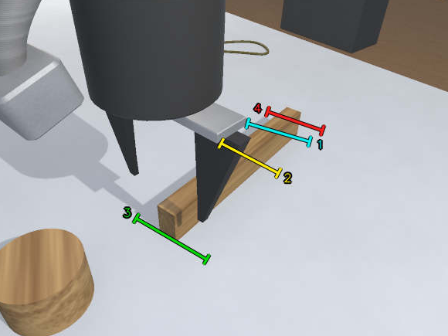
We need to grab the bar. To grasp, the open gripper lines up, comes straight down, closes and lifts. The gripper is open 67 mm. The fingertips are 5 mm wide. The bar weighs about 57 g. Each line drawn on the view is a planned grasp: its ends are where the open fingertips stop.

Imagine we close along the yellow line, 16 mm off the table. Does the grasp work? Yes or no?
Yes
